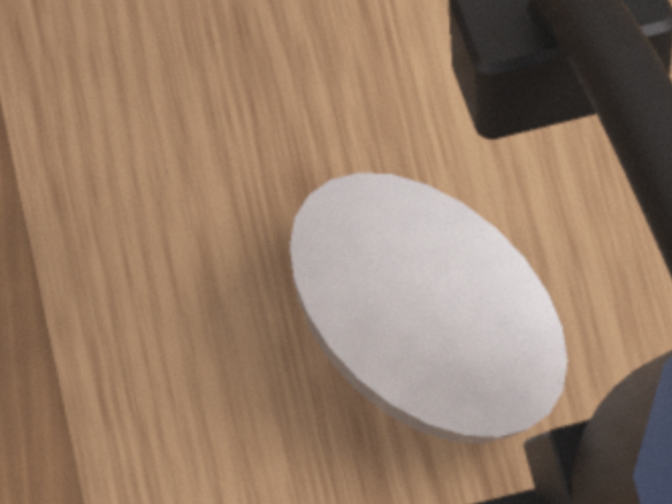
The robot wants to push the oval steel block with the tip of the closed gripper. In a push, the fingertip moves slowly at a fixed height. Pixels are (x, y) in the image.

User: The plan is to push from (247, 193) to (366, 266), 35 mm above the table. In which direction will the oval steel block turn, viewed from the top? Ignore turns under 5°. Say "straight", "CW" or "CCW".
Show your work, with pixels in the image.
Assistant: In the image, it goes mostly right.
The center of mass is at (423, 312). Projected to the push's height, it's at (426, 306).
The push's line passes through the center of mass.
Pushing right, through the center of mass, slides it with almost no turn.
Answer: straight
